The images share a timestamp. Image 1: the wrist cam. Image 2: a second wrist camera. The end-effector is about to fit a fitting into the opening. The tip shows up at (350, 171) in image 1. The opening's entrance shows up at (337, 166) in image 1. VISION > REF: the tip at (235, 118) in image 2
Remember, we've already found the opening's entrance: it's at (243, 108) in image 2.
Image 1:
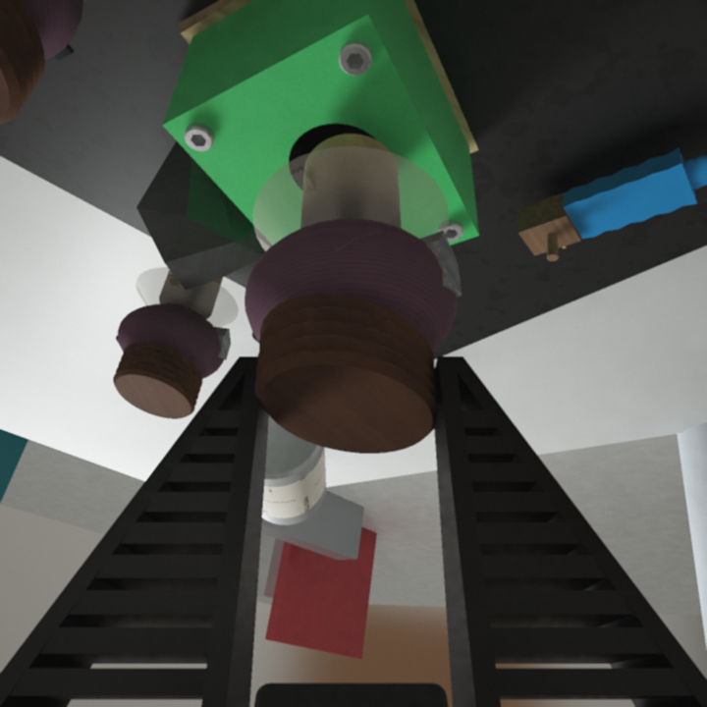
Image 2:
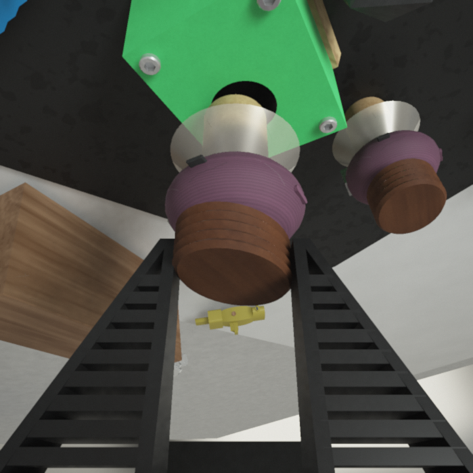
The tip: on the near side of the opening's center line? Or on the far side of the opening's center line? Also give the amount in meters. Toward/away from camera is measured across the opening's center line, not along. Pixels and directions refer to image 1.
Near side, 0.0015 m
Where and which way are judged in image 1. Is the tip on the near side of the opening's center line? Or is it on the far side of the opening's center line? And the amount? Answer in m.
Near side, 0.0015 m
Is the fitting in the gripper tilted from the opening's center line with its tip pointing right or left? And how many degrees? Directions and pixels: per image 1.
Left, 2°
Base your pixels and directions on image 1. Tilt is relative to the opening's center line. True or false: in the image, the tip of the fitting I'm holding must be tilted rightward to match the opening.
True
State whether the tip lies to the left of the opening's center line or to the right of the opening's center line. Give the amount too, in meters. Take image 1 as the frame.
Right, 0.0029 m
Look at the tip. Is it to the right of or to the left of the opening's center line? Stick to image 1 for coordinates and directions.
Right
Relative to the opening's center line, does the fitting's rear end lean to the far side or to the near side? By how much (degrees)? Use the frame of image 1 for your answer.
Far side, 1°
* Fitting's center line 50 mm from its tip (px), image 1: (350, 370)
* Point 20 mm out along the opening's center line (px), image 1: (333, 231)
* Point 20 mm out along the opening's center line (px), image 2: (247, 154)
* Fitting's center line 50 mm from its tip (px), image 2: (235, 251)
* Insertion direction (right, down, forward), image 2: [-0.04, -0.86, 0.50]
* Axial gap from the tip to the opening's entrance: 0.0031 m
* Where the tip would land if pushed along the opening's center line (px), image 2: (234, 112)
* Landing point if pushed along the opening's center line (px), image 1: (351, 161)
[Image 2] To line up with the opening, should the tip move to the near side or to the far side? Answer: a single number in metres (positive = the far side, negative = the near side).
-0.0011
